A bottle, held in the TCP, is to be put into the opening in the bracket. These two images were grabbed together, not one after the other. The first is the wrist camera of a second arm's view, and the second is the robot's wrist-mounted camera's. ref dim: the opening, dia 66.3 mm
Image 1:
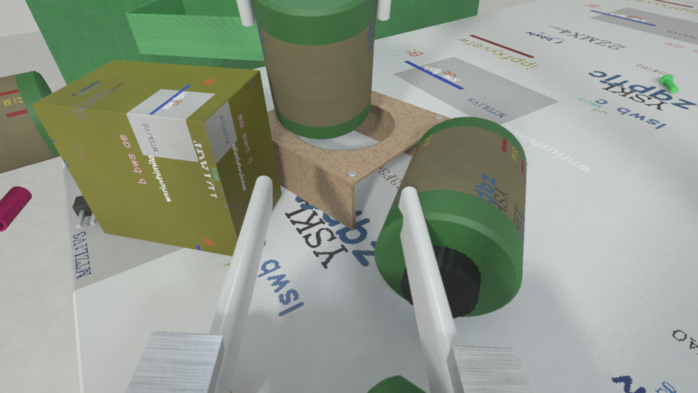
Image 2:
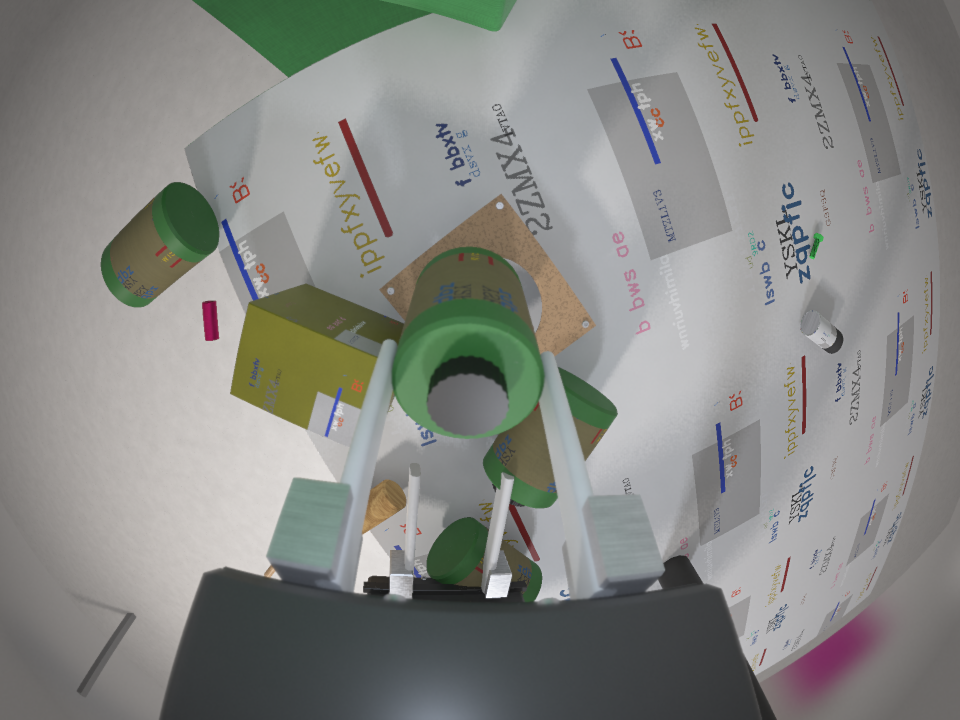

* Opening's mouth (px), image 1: [345, 122]
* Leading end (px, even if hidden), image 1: [322, 105]
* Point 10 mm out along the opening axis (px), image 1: [344, 108]
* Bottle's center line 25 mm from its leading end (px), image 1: [320, 75]
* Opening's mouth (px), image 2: [489, 309]
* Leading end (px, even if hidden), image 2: [468, 296]
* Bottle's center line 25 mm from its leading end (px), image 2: [468, 316]
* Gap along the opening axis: 9 mm
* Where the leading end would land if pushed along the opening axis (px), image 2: [468, 294]
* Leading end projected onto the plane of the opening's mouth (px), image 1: [323, 117]

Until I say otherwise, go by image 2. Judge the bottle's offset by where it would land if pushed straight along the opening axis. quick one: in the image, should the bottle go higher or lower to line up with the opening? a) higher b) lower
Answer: b

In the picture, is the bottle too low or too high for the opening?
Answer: It's too high in the picture.

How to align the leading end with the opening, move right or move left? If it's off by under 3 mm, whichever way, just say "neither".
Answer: Right

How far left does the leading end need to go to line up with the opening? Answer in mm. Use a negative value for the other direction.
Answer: -13

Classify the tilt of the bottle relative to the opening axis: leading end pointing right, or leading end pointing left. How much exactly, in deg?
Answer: 1° right

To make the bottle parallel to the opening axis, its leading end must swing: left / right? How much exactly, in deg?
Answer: 1° left

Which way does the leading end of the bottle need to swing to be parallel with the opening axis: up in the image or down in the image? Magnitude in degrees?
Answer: 17° down

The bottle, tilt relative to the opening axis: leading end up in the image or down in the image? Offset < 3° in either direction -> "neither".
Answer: Up

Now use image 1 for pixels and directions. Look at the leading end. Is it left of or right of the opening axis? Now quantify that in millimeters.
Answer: 14 mm left

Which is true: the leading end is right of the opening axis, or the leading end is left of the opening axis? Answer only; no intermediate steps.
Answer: Left
